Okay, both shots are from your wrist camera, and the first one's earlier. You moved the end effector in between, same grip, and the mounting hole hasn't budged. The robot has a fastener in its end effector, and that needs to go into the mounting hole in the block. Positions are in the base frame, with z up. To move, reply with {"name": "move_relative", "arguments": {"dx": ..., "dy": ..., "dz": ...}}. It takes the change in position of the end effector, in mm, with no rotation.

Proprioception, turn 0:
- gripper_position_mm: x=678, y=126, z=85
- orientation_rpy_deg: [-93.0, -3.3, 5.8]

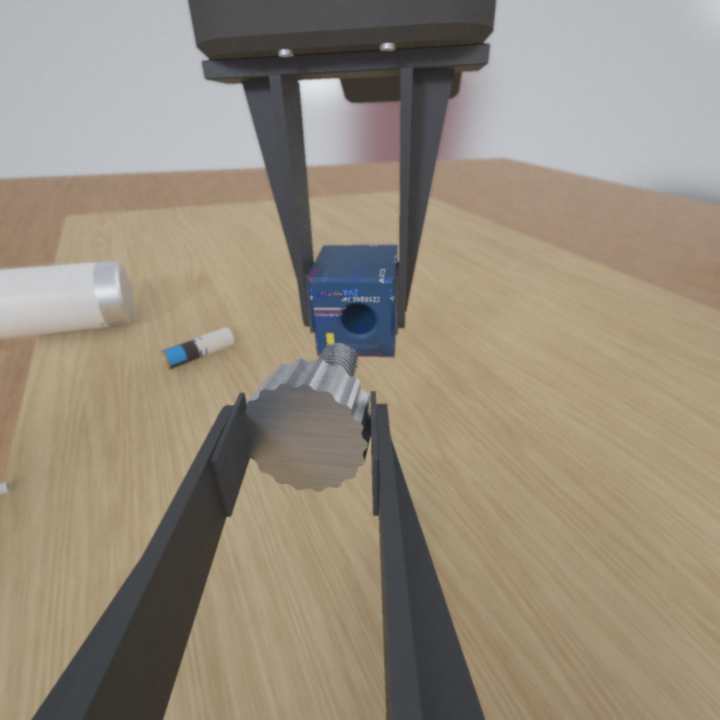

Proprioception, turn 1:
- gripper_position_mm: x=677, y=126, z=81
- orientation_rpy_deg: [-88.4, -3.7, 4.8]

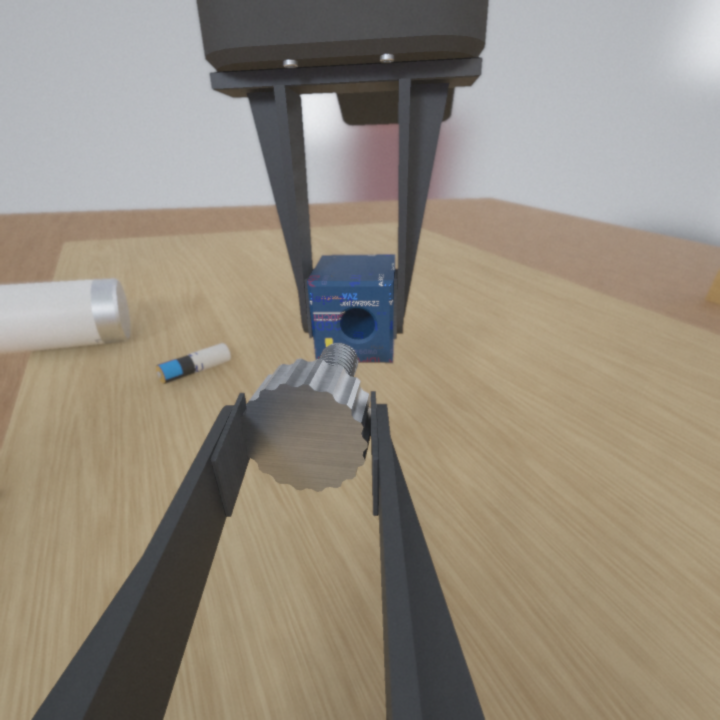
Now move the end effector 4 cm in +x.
{"name": "move_relative", "arguments": {"dx": 40, "dy": 0, "dz": 0}}
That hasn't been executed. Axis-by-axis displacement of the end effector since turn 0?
x=-1, y=0, z=-4
